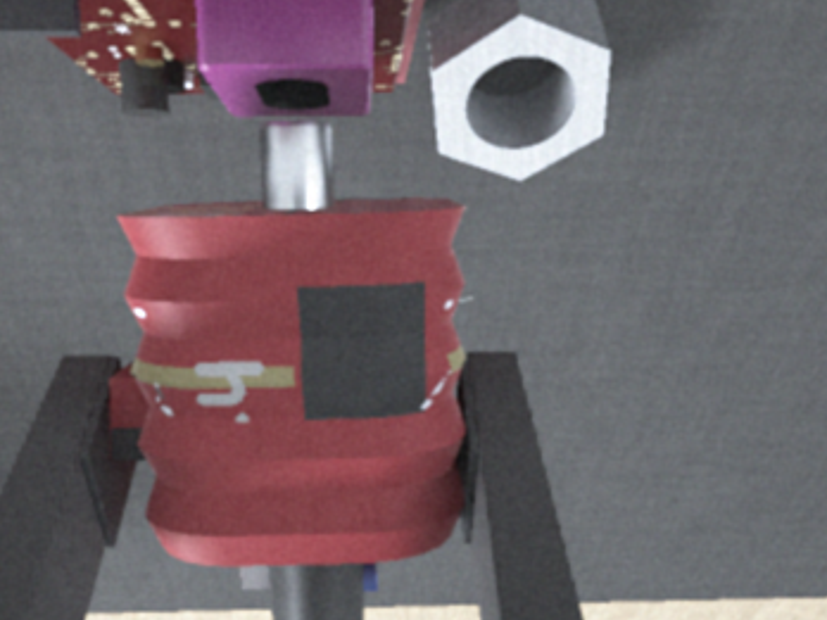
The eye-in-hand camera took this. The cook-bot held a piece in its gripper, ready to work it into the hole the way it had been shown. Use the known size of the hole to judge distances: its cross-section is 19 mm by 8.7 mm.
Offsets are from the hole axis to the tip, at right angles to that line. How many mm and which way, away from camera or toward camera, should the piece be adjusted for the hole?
3.0 mm toward the camera.

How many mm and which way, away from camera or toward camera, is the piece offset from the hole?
3.0 mm away from the camera.

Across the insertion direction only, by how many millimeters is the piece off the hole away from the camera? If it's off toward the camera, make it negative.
+3.0 mm

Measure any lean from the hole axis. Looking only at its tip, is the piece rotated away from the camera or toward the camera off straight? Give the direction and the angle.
Toward the camera, 7°
